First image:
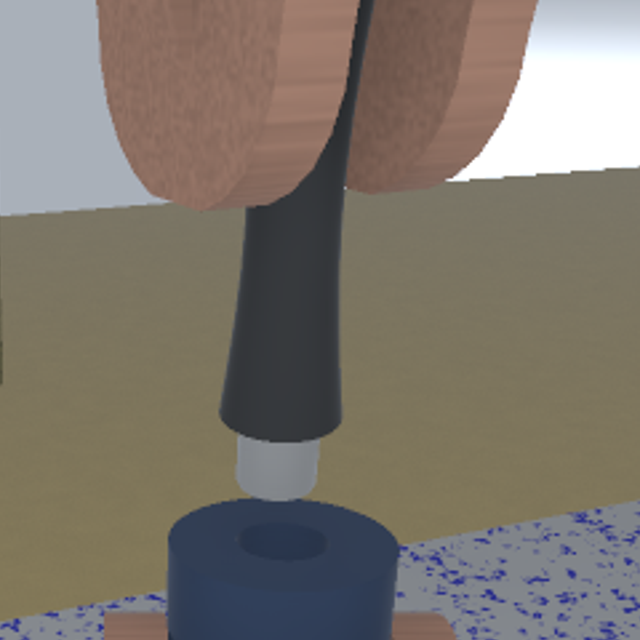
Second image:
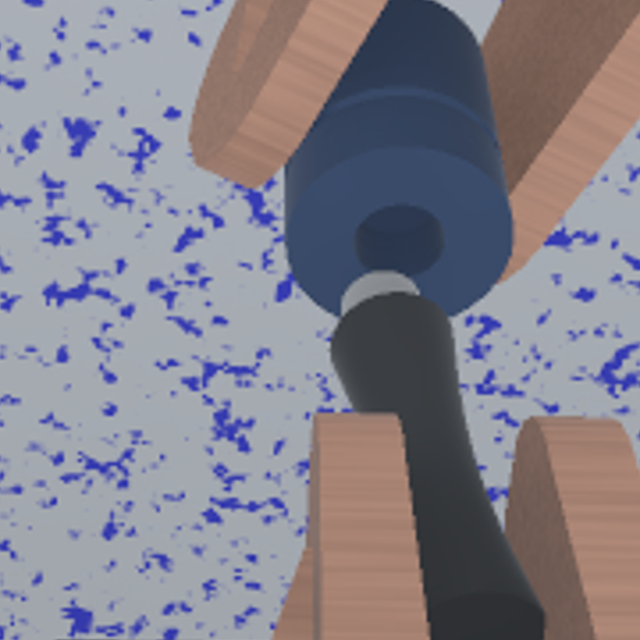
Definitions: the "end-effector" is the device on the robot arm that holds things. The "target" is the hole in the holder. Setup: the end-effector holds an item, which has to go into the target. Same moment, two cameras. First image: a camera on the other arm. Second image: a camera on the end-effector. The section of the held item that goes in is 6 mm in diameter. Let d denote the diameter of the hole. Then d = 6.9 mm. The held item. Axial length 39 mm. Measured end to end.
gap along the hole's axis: 3 mm
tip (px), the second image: (380, 304)
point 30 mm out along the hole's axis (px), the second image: (427, 530)

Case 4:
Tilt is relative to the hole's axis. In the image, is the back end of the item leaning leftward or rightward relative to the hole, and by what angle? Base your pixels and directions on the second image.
Rightward, 6°

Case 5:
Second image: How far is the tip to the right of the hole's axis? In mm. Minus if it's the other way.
-2

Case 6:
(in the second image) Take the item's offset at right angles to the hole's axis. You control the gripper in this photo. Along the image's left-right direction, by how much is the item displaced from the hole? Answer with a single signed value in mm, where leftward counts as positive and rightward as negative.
+2 mm
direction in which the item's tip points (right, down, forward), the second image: [-0.04, -0.54, 0.84]
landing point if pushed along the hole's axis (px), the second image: (378, 276)

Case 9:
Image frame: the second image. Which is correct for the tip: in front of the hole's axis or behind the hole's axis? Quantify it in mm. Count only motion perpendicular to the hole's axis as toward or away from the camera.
3 mm behind

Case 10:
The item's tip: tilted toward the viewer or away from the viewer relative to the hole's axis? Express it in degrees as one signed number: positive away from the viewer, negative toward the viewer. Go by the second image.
+7
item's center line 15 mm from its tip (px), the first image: (288, 296)
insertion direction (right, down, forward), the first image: [0.00, 0.91, 0.41]
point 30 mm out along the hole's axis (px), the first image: (308, 121)
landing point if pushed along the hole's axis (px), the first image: (273, 522)
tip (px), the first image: (275, 481)
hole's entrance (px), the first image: (282, 541)
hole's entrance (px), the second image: (399, 242)
